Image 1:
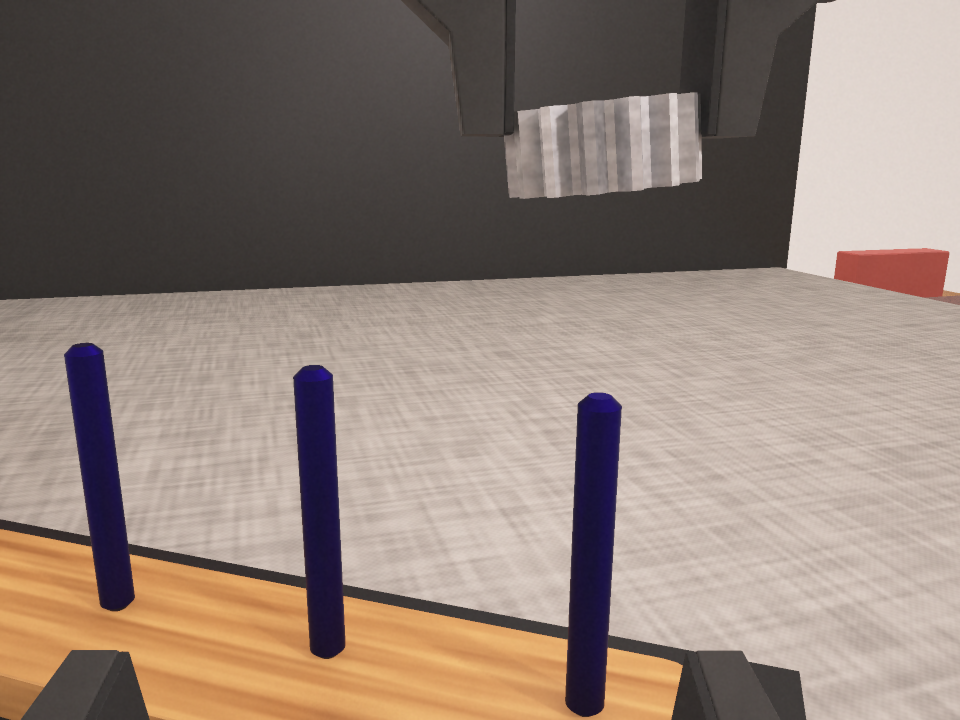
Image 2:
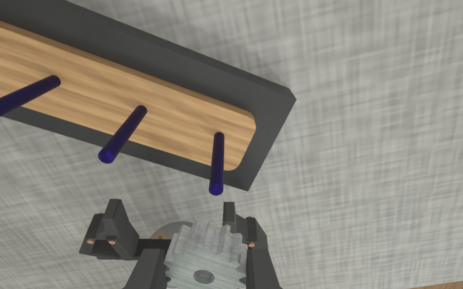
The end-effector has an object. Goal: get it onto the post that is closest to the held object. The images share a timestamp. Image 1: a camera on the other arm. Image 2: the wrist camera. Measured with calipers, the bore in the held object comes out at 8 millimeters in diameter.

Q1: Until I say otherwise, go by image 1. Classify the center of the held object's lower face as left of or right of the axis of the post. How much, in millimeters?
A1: 1 mm left

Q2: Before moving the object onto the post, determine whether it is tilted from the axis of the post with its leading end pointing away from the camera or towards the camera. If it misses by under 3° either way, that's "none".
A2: none

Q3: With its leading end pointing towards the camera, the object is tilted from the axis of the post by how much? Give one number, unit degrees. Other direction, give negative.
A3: -1
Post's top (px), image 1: [600, 396]
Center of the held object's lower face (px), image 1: [603, 187]
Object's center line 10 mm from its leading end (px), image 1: [600, 124]
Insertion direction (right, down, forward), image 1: [-0.01, 0.97, 0.26]
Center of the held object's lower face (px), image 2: [209, 248]
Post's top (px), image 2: [215, 192]
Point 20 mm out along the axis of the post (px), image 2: [214, 219]
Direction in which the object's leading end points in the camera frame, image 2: [0.09, -0.48, 0.87]
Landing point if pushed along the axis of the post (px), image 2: [213, 192]
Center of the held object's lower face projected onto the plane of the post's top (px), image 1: [593, 395]
